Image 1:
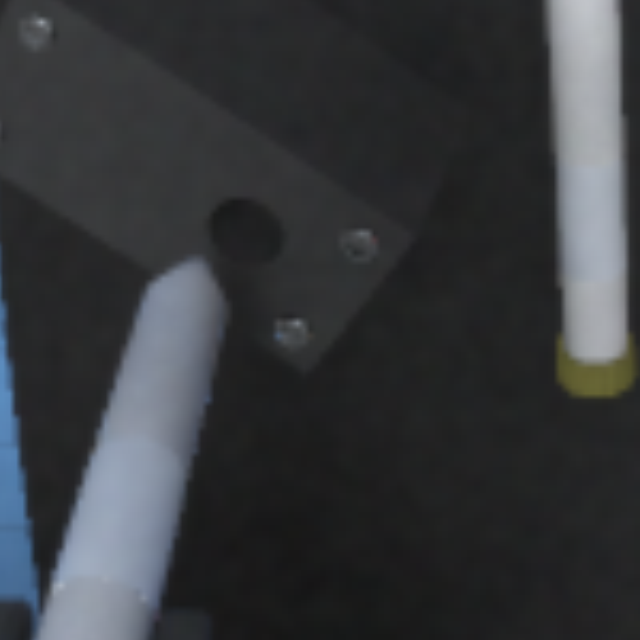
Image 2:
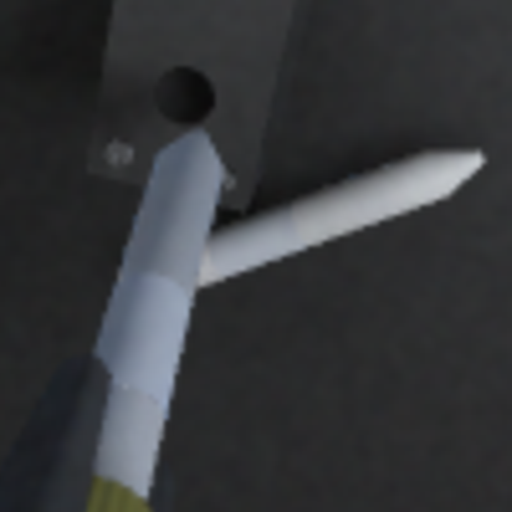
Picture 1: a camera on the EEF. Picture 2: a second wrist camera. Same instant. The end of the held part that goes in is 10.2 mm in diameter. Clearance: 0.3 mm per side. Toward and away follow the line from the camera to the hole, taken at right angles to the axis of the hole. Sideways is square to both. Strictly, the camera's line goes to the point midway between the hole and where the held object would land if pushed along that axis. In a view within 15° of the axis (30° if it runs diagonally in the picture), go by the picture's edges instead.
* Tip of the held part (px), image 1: (197, 266)
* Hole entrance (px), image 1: (246, 232)
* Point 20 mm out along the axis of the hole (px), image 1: (198, 312)
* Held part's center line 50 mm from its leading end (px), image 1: (118, 545)
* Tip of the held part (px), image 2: (198, 136)
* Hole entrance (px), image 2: (184, 96)
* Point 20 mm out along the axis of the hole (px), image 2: (154, 142)
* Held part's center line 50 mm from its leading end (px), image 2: (135, 359)
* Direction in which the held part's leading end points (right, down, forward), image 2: [0.03, -0.66, 0.75]
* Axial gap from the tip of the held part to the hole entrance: 20.8 mm
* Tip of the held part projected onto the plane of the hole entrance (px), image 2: (226, 88)
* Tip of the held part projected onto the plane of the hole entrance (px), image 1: (249, 185)
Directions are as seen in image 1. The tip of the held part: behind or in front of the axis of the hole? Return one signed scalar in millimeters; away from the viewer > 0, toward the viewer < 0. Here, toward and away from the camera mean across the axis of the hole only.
-6.9
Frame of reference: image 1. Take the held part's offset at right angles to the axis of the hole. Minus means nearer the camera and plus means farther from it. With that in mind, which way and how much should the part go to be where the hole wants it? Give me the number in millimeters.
+6.9 mm
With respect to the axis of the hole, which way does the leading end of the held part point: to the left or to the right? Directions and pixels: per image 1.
Left
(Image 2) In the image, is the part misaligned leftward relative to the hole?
No
